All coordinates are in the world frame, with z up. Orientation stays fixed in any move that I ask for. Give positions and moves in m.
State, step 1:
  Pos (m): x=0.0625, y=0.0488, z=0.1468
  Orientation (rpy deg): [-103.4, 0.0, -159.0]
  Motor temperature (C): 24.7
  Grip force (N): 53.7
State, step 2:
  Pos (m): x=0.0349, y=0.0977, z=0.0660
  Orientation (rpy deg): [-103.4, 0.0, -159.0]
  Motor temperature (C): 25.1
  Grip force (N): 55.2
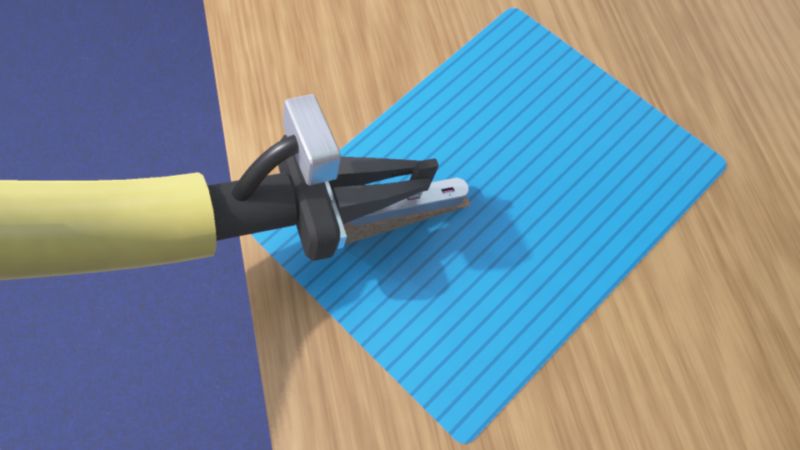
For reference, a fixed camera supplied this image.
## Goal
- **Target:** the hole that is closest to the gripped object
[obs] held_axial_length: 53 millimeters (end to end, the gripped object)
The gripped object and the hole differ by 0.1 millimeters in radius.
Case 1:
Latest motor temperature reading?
25.1 C
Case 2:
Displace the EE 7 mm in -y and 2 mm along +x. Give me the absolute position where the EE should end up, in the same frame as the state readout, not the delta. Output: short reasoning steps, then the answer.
Now at x=0.0349, y=0.0977, z=0.0660
Move by x=0.0020, y=-0.0070, z=0.0000
x: 0.0349 + 0.0020 = 0.0369
y: 0.0977 - 0.0070 = 0.0907
z: 0.0660 + 0.0000 = 0.0660
Answer: x=0.0369, y=0.0907, z=0.0660
